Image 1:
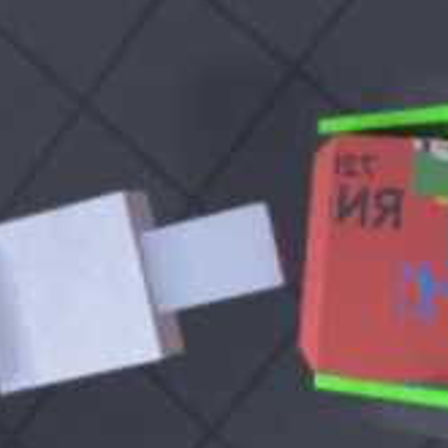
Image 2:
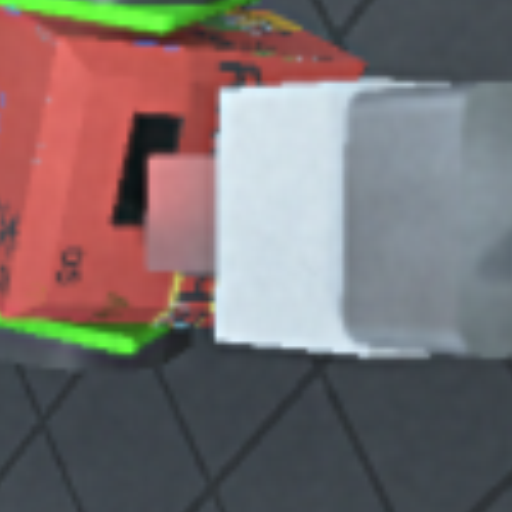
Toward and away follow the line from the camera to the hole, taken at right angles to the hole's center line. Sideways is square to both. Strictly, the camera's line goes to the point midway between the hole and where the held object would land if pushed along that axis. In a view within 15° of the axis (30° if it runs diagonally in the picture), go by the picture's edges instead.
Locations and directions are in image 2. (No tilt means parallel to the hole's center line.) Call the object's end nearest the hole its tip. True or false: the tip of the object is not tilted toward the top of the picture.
True
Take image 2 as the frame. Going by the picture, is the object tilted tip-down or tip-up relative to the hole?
tip-down
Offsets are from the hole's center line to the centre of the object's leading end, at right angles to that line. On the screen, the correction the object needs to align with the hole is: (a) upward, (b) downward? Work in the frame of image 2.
(a) upward
